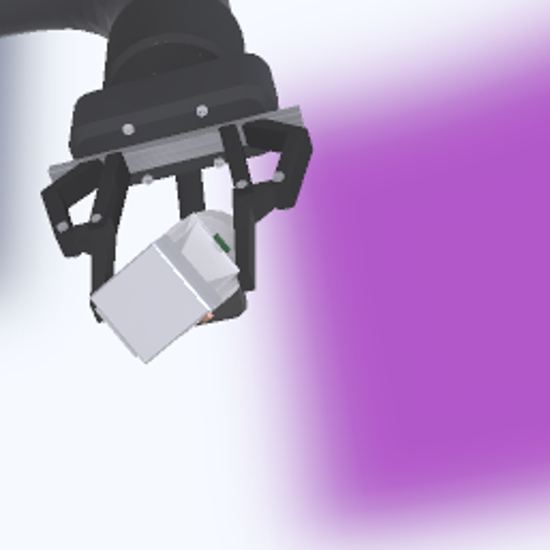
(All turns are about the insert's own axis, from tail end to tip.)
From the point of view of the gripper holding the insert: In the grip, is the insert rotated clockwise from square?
yes
